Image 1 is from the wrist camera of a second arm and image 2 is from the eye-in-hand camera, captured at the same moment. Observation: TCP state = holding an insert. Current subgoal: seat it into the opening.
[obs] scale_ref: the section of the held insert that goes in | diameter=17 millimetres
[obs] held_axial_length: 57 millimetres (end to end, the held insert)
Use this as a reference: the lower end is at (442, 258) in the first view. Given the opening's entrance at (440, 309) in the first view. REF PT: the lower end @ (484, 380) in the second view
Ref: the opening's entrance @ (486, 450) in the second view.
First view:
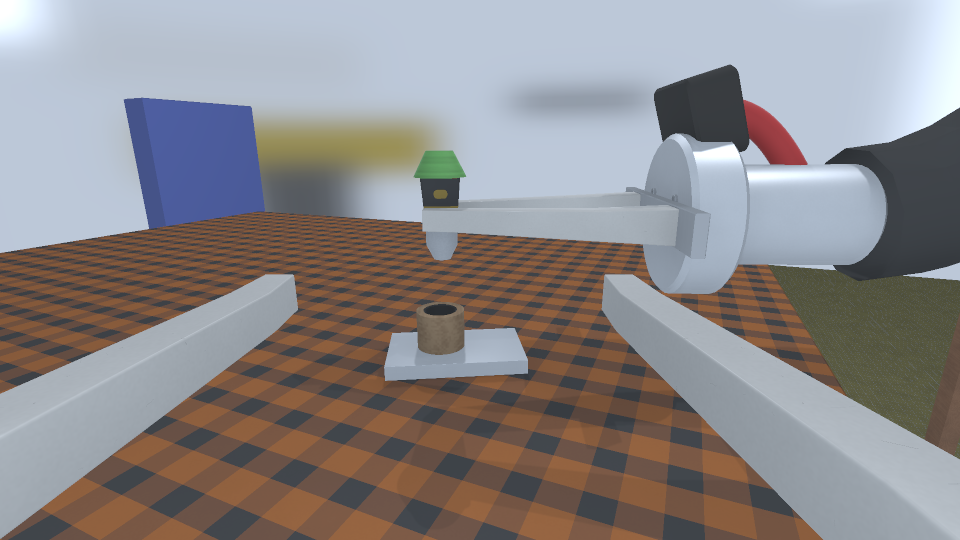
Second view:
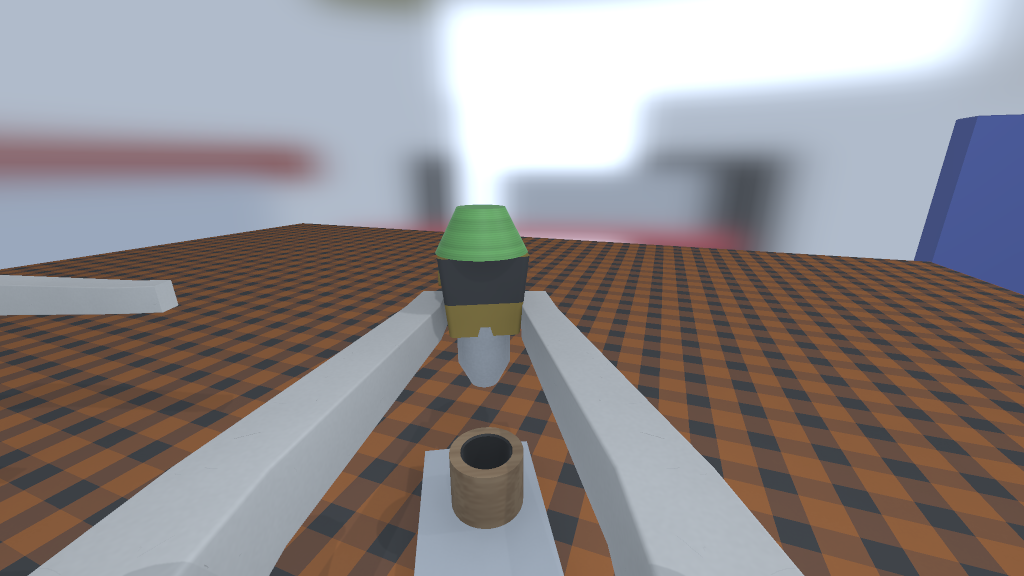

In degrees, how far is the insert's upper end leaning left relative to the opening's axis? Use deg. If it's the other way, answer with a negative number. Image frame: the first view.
0.0
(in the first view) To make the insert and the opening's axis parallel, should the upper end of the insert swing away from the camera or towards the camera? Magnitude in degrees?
0.0°
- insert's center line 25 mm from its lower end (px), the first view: (441, 212)
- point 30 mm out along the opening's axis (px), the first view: (438, 258)
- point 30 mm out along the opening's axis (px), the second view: (484, 376)
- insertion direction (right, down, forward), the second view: [0.00, 0.96, 0.29]
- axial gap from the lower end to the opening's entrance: 29.9 mm
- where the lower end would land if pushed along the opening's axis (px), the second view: (486, 454)
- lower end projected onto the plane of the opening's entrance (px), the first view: (444, 309)
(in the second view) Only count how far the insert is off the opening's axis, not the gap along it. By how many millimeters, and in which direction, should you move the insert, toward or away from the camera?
2.2 mm away from the camera
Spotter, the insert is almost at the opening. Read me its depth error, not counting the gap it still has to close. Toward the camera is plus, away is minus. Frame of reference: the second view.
+2.2 mm
